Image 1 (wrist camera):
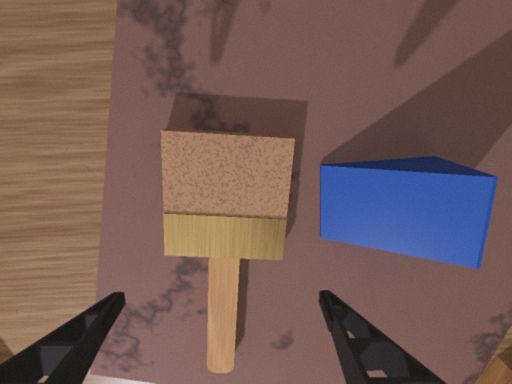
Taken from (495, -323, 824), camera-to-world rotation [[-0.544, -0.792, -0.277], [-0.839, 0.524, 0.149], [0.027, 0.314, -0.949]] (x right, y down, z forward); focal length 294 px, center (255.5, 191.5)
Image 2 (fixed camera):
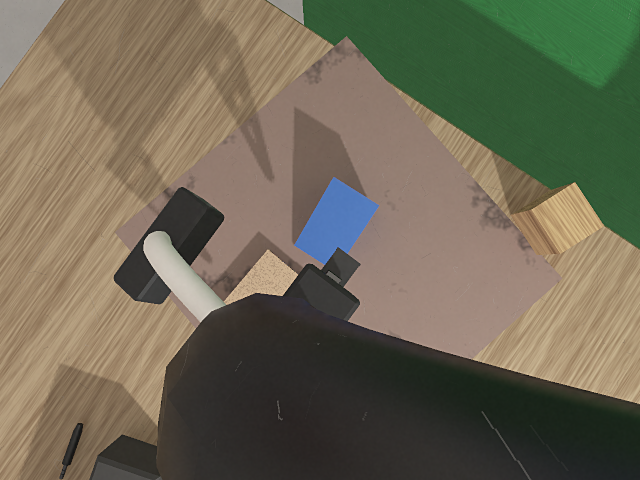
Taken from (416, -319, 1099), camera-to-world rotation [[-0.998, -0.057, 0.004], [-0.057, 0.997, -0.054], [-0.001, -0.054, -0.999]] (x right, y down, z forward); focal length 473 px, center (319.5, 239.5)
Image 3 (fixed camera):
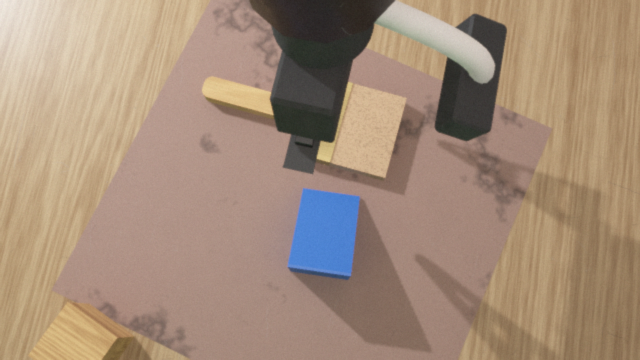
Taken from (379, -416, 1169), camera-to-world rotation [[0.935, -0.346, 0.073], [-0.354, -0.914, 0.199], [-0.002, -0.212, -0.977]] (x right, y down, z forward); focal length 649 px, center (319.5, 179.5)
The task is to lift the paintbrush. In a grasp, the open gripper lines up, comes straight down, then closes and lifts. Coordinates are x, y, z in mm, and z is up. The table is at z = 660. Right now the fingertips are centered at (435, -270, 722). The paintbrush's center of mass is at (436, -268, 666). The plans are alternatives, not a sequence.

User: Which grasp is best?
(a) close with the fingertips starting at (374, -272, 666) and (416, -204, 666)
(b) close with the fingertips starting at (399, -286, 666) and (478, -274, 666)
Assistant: (a)
